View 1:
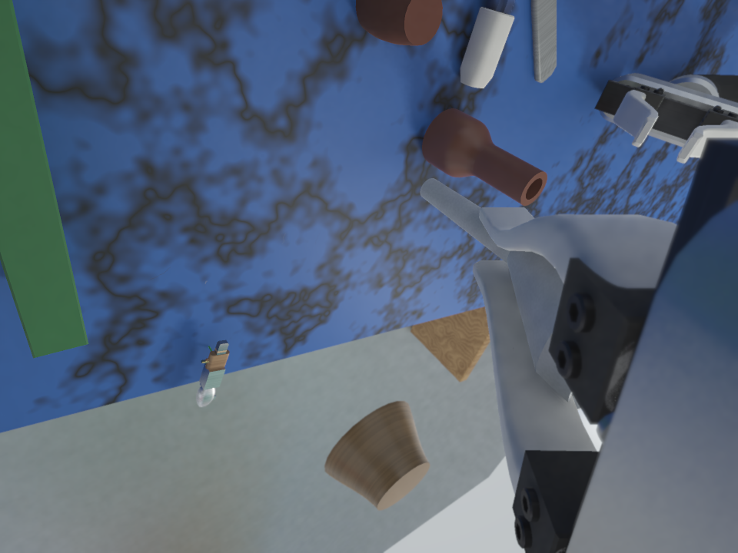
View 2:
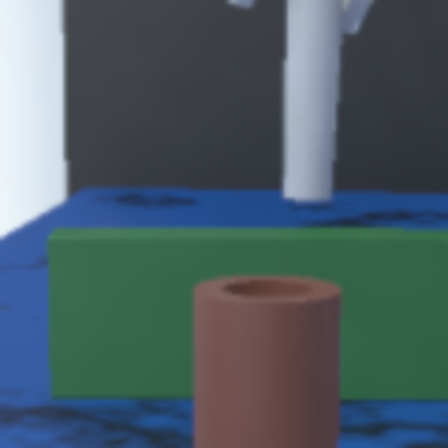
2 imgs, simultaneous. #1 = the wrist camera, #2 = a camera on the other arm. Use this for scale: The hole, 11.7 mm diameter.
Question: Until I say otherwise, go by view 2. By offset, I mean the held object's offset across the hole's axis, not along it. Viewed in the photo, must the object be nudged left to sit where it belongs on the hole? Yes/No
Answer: Yes
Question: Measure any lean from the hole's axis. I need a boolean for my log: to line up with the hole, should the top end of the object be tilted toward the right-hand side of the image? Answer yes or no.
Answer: no
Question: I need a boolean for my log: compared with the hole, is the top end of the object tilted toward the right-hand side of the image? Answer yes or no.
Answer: yes
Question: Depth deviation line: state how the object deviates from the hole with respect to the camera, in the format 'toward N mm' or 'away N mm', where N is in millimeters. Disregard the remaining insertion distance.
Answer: away 79.2 mm
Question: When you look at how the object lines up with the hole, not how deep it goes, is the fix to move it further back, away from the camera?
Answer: No
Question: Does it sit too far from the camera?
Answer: Yes.
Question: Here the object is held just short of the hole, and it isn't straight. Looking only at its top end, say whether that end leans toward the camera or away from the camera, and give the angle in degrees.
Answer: Away from the camera, 4°
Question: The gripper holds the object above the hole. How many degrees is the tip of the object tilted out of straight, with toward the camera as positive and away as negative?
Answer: +4°
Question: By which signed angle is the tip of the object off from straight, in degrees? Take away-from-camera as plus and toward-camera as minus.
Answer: -4°
